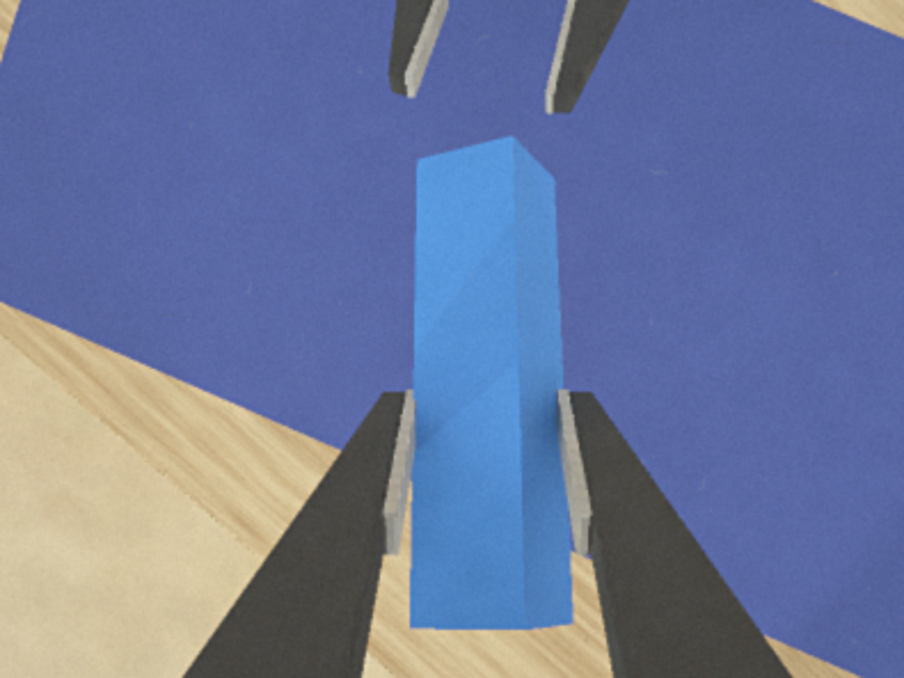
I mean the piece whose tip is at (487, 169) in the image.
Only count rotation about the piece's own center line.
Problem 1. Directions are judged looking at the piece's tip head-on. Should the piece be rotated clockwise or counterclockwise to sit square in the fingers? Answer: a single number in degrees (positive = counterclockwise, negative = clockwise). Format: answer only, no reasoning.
26

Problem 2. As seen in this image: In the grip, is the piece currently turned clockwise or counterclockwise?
counterclockwise

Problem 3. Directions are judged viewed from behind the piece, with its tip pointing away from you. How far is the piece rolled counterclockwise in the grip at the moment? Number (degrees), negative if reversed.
26

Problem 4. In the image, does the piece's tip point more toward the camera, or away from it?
away
